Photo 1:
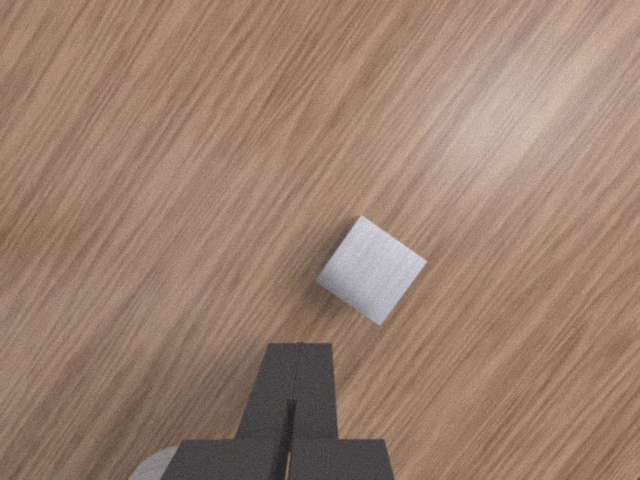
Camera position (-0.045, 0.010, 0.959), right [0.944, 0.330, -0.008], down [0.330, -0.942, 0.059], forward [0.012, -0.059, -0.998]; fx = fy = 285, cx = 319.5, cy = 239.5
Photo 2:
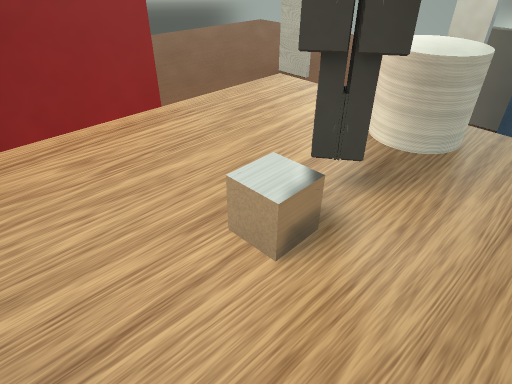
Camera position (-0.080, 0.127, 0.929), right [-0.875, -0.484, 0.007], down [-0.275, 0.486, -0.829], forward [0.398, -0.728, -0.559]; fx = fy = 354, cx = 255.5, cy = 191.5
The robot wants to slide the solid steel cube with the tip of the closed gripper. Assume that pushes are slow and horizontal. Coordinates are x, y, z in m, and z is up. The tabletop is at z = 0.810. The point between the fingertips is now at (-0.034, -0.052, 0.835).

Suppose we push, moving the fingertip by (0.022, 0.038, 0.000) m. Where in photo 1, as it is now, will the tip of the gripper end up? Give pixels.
(376, 299)

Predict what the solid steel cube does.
It slides, and turns counterclockwise by about 35° (seen from above).

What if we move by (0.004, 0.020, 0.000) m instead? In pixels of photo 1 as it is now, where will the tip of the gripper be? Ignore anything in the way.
(323, 325)
